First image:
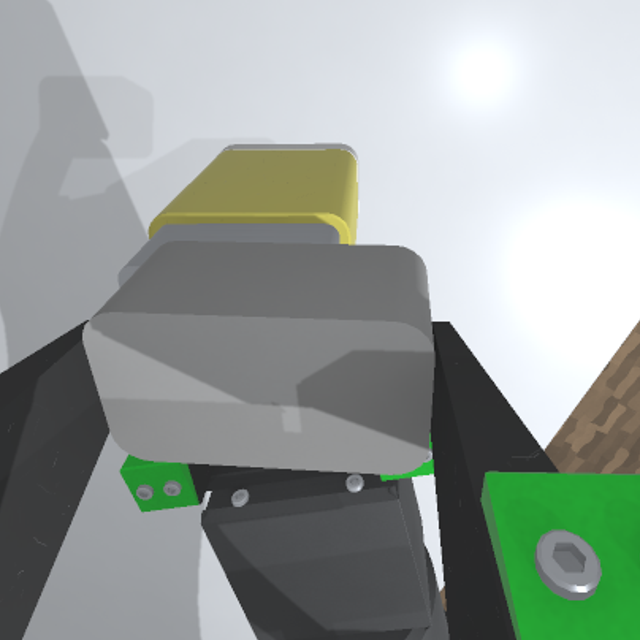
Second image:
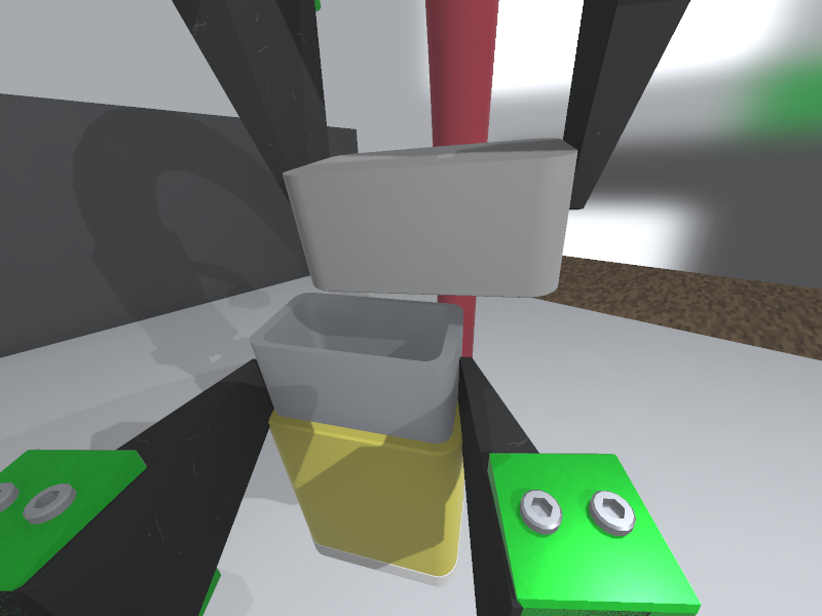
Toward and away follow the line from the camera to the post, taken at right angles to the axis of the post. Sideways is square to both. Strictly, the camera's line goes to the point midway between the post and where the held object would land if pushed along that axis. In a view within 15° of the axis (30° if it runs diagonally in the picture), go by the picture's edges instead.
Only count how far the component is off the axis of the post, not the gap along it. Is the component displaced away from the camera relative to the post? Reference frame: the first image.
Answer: No
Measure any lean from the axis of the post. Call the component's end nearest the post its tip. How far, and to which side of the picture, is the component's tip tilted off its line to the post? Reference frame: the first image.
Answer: 2° to the right
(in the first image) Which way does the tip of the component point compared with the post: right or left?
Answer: Right
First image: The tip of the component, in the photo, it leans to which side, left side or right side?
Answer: right
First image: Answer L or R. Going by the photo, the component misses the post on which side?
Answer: R
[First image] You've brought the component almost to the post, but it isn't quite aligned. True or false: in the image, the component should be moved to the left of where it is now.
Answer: True
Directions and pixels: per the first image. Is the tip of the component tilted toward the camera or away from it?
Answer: toward
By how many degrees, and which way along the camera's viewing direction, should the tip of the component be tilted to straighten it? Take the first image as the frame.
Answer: 2° away from the camera
